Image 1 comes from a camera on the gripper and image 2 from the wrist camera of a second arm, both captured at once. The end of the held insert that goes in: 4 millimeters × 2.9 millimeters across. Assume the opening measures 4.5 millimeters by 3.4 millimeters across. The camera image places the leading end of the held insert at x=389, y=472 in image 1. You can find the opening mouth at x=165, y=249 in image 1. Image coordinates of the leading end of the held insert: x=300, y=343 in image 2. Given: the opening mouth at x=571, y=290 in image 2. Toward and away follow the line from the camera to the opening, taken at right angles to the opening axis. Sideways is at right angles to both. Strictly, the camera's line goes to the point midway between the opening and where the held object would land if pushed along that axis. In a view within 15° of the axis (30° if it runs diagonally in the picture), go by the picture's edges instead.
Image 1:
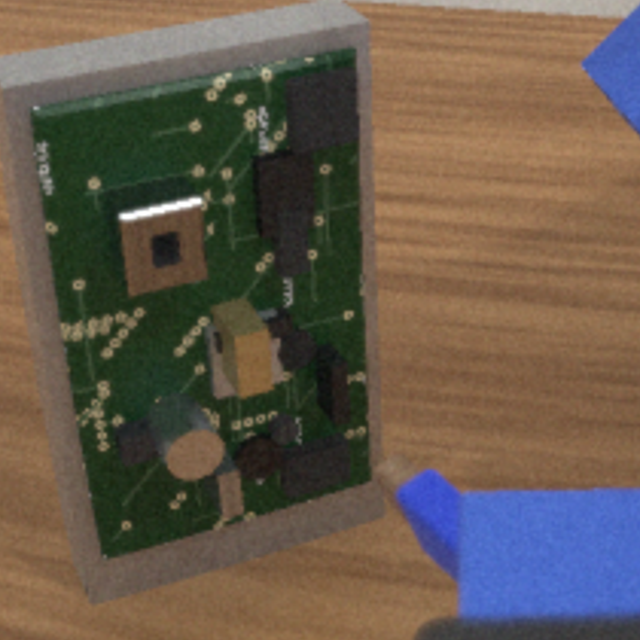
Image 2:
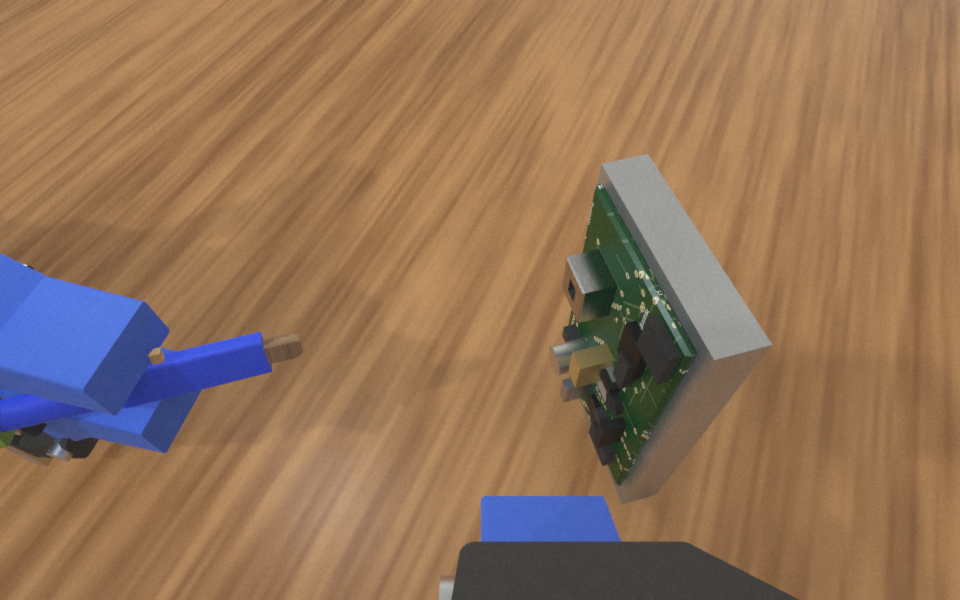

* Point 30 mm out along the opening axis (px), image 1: x=260, y=384
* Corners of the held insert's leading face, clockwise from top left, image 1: x=373, y=468, x=393, y=454, x=404, y=477, x=384, y=490
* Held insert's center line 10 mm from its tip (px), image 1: x=453, y=534
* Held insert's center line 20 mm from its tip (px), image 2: x=188, y=371
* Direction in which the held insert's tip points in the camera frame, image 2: [0.95, -0.23, 0.23]
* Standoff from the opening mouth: 55.5 mm
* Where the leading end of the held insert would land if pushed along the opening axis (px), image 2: x=578, y=277
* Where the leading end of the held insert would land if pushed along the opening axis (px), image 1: x=174, y=196

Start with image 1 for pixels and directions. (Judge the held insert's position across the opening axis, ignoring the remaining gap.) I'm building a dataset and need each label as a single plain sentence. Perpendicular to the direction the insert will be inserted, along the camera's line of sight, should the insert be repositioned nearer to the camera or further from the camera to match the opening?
It should be repositioned further from the camera.

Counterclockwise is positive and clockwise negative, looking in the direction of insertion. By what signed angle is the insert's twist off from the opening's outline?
+18°

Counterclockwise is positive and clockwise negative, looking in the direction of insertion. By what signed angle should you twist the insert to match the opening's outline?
-18°

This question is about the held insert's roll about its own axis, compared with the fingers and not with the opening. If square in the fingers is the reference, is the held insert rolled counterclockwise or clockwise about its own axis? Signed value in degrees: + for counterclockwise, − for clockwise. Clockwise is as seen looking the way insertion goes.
18

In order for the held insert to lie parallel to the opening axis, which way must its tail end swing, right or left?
Left

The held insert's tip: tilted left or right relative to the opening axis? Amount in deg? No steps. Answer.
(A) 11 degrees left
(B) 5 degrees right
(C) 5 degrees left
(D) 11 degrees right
C

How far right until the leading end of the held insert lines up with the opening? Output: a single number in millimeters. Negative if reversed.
-4.5

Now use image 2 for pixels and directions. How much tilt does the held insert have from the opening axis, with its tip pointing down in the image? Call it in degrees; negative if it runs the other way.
0
